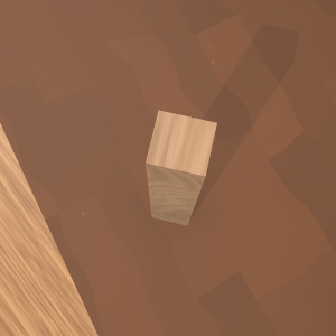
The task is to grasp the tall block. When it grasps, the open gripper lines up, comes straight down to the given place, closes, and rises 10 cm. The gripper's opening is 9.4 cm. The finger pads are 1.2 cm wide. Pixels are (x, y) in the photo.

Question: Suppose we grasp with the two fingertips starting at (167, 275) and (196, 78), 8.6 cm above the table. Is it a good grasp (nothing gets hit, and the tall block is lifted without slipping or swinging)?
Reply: Yes
